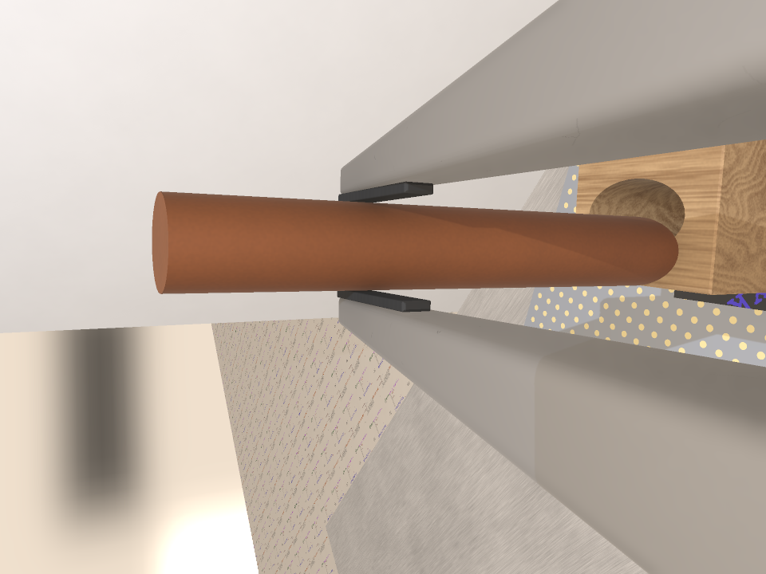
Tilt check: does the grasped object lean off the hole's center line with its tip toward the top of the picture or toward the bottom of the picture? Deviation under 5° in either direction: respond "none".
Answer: none

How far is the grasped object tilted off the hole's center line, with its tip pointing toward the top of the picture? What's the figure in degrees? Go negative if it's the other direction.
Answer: 0

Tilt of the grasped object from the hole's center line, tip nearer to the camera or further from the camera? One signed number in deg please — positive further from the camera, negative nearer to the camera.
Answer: -1

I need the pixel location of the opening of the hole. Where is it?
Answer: (632, 215)

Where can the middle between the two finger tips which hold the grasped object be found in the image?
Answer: (349, 246)

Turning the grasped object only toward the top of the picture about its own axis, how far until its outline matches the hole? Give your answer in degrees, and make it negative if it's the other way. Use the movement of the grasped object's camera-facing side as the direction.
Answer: -3

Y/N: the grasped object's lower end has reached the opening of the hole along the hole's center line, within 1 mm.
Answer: Yes

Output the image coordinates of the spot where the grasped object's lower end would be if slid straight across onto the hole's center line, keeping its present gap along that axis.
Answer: (631, 215)

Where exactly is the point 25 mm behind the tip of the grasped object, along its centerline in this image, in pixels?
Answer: (560, 250)

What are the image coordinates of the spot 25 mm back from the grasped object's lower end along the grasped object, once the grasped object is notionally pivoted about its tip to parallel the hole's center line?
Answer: (561, 250)

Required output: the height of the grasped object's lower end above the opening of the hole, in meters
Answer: 0.0004

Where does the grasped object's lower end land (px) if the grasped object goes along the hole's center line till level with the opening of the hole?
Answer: (630, 251)

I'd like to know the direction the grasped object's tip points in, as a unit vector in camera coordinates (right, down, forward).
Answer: [0.90, -0.01, 0.44]

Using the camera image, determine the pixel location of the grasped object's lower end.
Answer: (629, 251)

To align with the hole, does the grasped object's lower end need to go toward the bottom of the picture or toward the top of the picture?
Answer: Up

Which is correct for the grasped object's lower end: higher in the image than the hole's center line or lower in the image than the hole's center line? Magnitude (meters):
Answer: 0.0098 m lower
